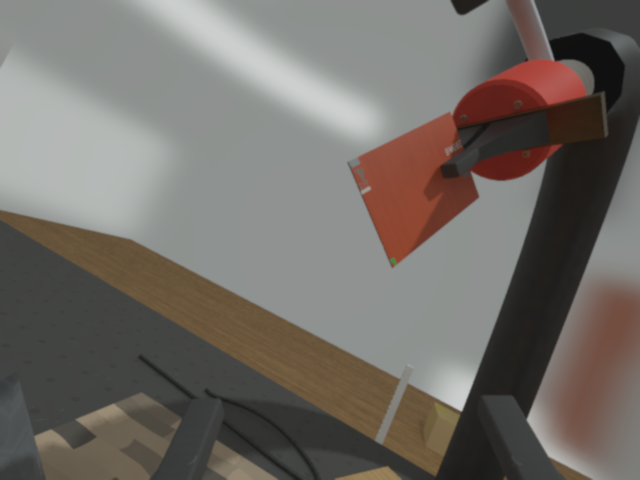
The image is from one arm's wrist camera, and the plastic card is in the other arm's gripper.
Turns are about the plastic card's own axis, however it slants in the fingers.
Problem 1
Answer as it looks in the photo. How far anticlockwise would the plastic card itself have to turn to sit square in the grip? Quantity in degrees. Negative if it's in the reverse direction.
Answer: -7

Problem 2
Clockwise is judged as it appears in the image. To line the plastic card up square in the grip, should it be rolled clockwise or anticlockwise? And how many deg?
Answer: clockwise, 7°

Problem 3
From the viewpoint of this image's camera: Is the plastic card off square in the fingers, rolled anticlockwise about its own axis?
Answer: yes
